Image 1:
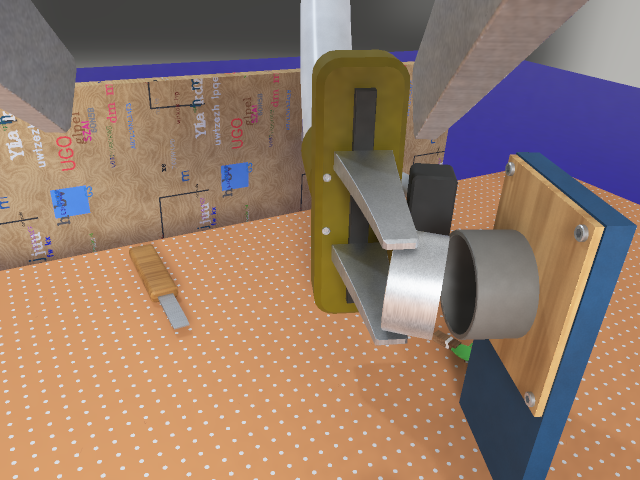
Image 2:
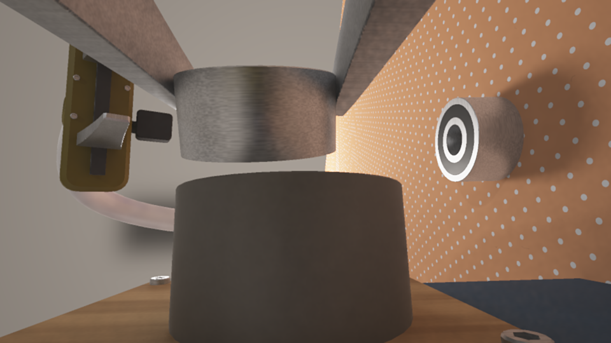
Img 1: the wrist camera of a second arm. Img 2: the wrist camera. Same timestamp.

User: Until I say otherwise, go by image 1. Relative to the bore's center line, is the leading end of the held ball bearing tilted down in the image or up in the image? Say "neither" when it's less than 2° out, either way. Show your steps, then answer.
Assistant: Leading end at (440, 287)
20 mm back along its center line: (395, 279)
If it were straight, that would be at (396, 288)
The difference has a component of 9.0 px up in the image
At about 2.24 px/mm, that's 9.0 / 2.24 = 4.0 mm
Its back end leans asin(4.0 / 20) = 12° that way, so its leading end points down in the image
So: down
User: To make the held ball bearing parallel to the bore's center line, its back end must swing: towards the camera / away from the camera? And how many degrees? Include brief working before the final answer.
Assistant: If it were straight, the held ball bearing would be seen about 71° from end-on
It's seen about 89° from end-on
Its back end leans 89 - 71 = 18° away from the camera, so its leading end points towards the camera
So: 18° towards
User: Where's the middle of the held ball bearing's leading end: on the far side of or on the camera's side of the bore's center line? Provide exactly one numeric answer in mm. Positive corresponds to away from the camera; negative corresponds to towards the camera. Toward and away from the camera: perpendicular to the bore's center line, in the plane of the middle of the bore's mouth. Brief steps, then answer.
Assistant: Image 1: leading end at (440, 287), bore at (456, 284)
Image 2: leading end at (261, 151), bore at (290, 189)
Let g be the gap along the axis, d the offset away from image 1's camera, and s the offset downward in image 1
s ≈ 1.5 mm
In image 1 it looks 6.9 mm out along the axis: 0.94 g + 0.35 d = 6.9
In image 2 it looks -9.1 mm across the axis (right is positive): 0.53 d + 0.85 s = -9.1
Solving: g = 14.6 mm, d = -19.6 mm
So: -19.6
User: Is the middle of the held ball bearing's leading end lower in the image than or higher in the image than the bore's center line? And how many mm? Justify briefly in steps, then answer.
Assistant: Leading end at (440, 287), bore at (456, 284)
Gap along the axis ≈ 14.7 mm
Pushed straight in, it lands at (472, 287)
Its miss has a component of 3.2 px down in the image
Scale that way ≈ 2.15 px/mm
Offset = 3.2 / 2.15 = 1.5 mm
So: 1.5 mm lower
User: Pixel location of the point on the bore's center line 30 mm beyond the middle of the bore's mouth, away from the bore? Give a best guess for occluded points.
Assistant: (395, 285)
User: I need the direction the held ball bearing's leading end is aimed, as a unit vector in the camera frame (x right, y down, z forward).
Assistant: [0.96, 0.17, -0.21]
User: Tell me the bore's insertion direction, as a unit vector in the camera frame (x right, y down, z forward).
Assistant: [0.99, -0.01, 0.11]
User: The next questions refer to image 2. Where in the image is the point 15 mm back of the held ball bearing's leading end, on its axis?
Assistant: (258, 102)
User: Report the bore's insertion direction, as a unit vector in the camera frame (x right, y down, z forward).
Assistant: [0.03, 0.98, -0.18]
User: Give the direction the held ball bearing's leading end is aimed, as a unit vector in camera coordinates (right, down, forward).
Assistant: [0.02, 0.98, 0.18]
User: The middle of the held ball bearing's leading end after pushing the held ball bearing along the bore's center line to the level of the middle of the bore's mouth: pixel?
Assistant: (261, 197)
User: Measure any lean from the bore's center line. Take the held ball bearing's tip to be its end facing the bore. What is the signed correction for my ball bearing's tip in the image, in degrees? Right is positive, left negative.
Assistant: -2°
